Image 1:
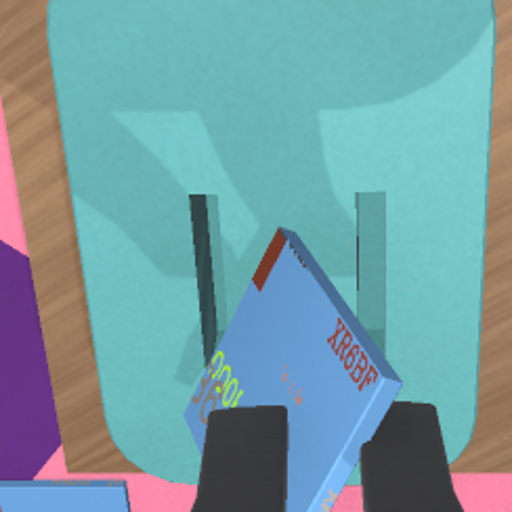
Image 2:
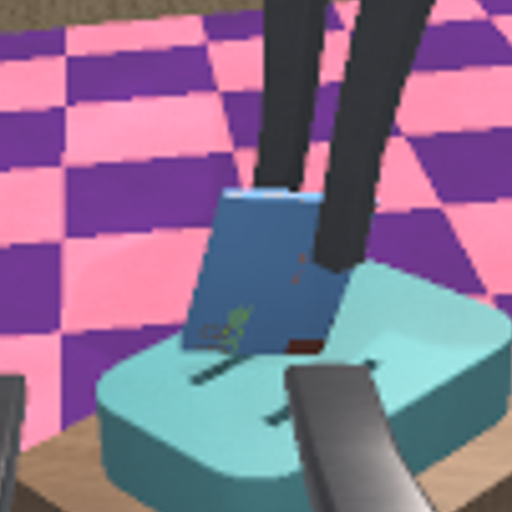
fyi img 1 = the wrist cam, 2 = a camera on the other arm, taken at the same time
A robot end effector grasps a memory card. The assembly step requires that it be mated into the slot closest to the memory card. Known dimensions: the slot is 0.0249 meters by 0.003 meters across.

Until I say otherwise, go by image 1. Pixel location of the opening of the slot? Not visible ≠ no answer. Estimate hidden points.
(212, 297)
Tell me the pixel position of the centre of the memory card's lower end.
(237, 325)
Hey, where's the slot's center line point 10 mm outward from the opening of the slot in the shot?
(202, 348)
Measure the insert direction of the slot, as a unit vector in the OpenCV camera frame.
[0.06, -0.59, 0.81]
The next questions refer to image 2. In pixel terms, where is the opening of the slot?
(246, 354)
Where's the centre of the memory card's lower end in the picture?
(250, 350)
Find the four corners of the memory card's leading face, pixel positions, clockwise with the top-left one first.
(178, 344), (318, 346), (321, 355), (180, 354)
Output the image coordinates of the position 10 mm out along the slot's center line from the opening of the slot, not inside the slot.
(244, 301)
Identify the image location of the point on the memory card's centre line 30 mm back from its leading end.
(298, 206)
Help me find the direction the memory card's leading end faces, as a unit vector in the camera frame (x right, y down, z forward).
[-0.16, 0.70, 0.70]
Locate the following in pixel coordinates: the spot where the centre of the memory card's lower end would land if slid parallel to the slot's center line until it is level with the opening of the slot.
(251, 364)
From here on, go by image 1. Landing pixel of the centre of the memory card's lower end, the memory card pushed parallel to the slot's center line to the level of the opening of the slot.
(239, 311)
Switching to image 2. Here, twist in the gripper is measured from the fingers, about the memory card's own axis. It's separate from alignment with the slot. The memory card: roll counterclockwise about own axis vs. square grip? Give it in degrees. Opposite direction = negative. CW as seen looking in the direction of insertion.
-30
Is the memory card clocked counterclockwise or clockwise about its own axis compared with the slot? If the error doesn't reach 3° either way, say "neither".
clockwise
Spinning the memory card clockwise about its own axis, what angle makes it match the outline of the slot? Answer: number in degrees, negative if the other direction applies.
-30
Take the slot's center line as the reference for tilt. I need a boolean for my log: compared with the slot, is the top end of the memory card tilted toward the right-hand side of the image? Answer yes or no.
yes
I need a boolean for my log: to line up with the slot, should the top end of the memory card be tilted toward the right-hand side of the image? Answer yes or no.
no
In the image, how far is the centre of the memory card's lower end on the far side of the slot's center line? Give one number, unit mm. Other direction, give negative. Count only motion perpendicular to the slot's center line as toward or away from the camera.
-3
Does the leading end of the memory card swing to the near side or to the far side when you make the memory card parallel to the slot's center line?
near side
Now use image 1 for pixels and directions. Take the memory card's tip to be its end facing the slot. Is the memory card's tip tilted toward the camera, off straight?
No.
